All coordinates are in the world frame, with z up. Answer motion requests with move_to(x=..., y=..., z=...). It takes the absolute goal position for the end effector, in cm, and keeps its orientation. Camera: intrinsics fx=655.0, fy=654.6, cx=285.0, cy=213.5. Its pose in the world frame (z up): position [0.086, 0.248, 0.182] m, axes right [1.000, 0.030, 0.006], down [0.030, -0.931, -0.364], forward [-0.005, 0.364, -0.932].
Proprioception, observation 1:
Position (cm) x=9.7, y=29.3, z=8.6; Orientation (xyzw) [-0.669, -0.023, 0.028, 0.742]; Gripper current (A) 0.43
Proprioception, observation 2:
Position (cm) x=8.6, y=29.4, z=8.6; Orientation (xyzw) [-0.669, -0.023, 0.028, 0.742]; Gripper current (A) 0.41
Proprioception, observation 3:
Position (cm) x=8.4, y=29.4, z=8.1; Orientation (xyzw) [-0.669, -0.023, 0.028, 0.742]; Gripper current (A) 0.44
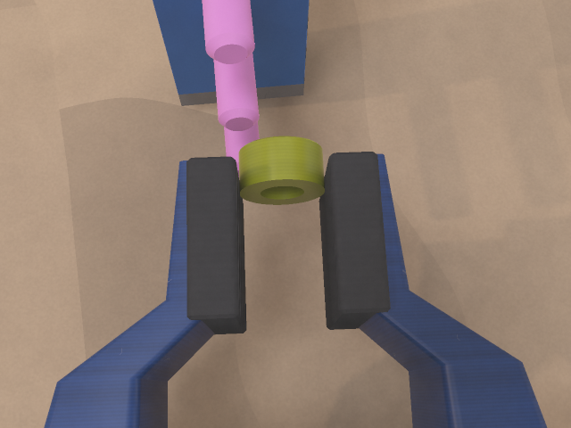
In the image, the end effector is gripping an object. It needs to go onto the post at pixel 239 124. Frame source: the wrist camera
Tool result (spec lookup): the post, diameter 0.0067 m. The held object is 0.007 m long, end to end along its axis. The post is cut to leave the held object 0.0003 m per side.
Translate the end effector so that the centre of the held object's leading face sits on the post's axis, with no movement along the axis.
move_to(x=7.8, y=29.3, z=8.7)
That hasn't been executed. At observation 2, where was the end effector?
x=8.6, y=29.4, z=8.6
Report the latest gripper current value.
0.44 A
